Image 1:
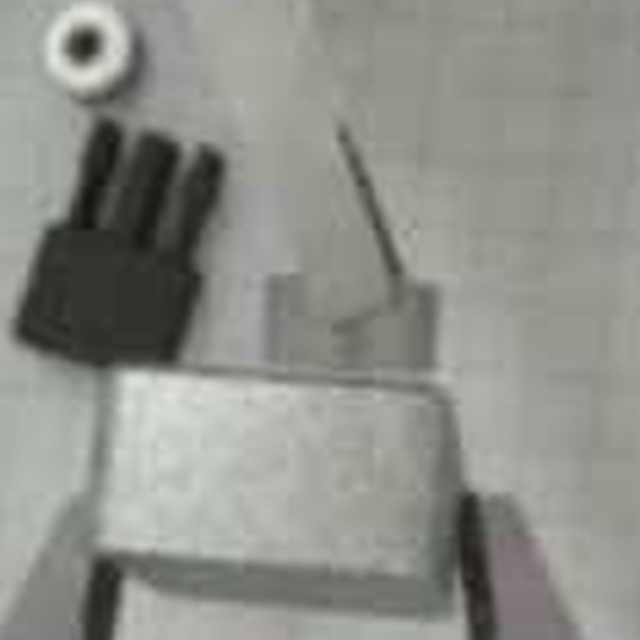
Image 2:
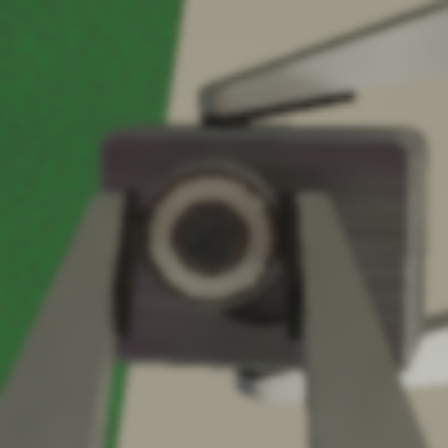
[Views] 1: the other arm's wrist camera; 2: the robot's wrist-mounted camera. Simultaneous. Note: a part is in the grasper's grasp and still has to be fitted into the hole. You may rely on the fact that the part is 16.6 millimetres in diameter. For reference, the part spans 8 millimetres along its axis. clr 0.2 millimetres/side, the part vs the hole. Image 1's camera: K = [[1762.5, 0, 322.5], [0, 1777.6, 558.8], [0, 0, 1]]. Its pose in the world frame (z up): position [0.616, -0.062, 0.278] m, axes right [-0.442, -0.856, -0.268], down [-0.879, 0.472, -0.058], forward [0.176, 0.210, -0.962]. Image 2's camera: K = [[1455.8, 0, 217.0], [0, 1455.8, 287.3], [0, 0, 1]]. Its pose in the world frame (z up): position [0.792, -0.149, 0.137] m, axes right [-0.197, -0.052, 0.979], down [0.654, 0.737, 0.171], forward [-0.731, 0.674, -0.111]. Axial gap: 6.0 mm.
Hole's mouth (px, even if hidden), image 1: x=293, y=415
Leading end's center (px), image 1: x=348, y=367
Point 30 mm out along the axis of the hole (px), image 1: x=324, y=104
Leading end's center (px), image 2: x=212, y=229
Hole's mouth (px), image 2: x=260, y=258
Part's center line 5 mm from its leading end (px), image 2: x=211, y=234
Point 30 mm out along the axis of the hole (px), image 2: x=204, y=297
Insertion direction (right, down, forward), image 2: [0.22, -0.15, 0.96]
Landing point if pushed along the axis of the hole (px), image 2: x=223, y=223
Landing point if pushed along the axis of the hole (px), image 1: x=342, y=429

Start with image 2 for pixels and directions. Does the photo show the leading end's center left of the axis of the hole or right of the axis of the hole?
Left

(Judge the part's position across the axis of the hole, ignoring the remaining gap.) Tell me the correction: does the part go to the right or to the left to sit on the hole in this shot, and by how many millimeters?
To the right, 4.6 millimeters

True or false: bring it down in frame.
True

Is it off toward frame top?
Yes

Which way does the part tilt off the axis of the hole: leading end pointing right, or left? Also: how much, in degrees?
Left, 11°

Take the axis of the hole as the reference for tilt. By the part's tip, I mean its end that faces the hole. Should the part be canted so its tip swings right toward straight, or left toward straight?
Right

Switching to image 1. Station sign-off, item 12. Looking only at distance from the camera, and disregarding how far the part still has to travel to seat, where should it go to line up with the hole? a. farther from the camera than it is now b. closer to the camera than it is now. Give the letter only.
b
